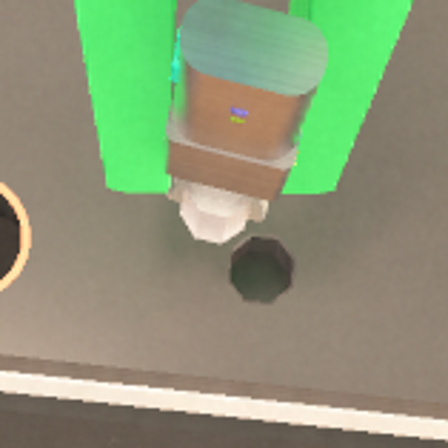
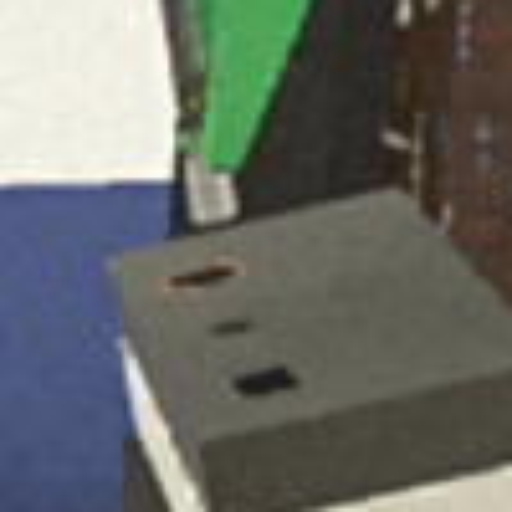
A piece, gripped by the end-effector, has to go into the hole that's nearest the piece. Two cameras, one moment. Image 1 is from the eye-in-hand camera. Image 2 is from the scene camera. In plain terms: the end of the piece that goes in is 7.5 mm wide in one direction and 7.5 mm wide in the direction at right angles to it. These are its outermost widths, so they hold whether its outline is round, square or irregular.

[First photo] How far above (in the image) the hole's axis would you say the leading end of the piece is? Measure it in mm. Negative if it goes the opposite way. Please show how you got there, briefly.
Tip at (214, 208), hole at (261, 269)
Gap along the axis ≈ 18.3 mm
Pushed straight in, it lands at (208, 250)
Its miss has a component of 18.1 px up in the image
Scale that way ≈ 7.9 px/mm
Offset = 18.1 / 7.9 = 2.3 mm
So: 2.3
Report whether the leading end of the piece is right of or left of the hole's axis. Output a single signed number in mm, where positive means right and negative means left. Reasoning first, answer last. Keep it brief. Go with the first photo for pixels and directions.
Tip at (214, 208), hole at (261, 269)
Gap along the axis ≈ 18.3 mm
Pushed straight in, it lands at (208, 250)
Its miss has a component of 52.6 px left
Scale that way ≈ 7.58 px/mm
Offset = 52.6 / 7.58 = 6.9 mm
So: -6.9
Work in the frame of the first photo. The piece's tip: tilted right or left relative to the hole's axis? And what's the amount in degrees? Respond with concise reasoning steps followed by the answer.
Tip at (214, 208)
30 mm back along its center line: (240, 102)
If it were straight, that would be at (228, 104)
The difference has a component of 11.9 px right
At about 11.36 px/mm, that's 11.9 / 11.36 = 1.0 mm
Its tail end leans asin(1.0 / 30) = 2° that way, so its tip points left
So: 2° left
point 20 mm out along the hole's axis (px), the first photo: (276, 225)
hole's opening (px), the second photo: (231, 327)
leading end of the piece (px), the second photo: (214, 215)
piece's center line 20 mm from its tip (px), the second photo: (194, 104)
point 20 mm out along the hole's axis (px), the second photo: (209, 216)
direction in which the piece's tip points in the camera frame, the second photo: [0.22, 0.89, 0.41]
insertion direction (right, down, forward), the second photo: [0.23, 0.90, 0.37]
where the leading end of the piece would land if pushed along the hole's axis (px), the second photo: (234, 315)
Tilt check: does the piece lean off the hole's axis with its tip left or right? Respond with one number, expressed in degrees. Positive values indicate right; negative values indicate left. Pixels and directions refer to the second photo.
-1
